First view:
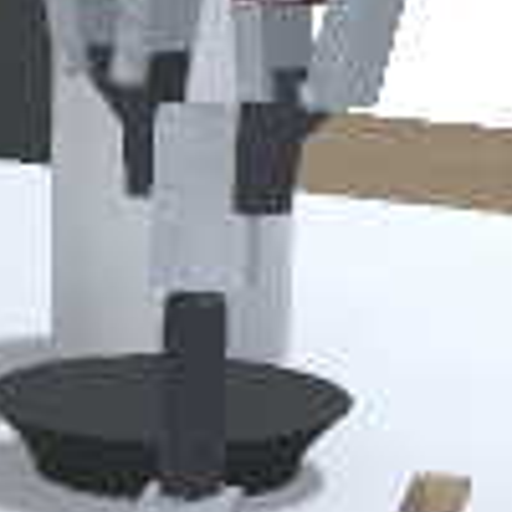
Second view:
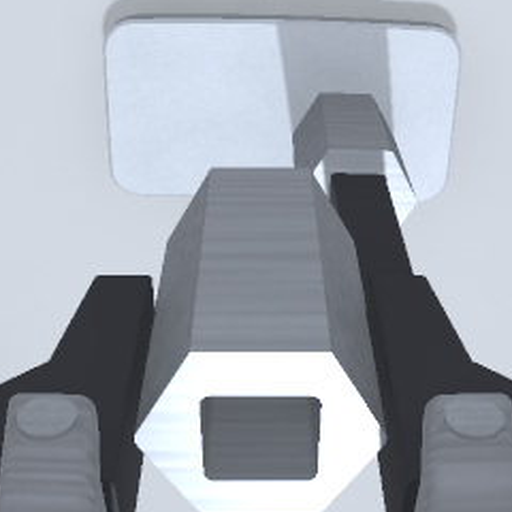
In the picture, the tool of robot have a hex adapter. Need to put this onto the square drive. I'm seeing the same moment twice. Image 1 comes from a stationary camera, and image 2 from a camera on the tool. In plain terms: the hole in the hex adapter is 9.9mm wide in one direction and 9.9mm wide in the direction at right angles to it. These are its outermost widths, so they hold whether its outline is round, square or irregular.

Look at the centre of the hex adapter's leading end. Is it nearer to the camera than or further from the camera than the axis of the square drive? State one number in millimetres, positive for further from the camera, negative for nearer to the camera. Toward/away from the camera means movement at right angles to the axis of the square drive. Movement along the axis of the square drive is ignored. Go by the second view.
-18.2
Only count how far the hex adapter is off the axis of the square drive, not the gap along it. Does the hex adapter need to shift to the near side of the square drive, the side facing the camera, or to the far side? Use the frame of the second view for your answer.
far
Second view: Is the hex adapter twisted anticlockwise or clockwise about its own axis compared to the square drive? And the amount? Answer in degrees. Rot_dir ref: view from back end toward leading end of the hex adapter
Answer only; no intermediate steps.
1 degree anticlockwise
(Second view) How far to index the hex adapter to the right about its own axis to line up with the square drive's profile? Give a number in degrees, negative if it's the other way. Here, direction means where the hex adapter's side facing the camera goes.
1
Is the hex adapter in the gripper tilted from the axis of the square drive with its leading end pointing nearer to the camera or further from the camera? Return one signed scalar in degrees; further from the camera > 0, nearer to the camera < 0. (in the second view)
-3
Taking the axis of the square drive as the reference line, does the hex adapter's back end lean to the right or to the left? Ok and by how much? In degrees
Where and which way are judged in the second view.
1 degree right
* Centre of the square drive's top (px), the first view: (195, 291)
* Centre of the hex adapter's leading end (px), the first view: (202, 283)
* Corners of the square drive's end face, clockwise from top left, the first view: (167, 291), (194, 286), (223, 292), (196, 297)
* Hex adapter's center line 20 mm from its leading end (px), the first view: (207, 178)
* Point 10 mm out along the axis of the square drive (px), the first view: (196, 241)
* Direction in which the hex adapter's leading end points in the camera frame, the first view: [-0.05, 0.97, 0.25]
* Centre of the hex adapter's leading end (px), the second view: (260, 239)
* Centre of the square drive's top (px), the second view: (383, 327)
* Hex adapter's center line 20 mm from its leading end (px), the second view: (260, 344)
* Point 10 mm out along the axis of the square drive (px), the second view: (391, 372)
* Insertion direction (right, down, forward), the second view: [0.02, -0.53, 0.85]
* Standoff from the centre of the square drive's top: 6.5 mm
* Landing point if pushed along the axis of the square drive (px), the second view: (261, 215)
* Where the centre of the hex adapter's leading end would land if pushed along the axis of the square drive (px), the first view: (201, 316)
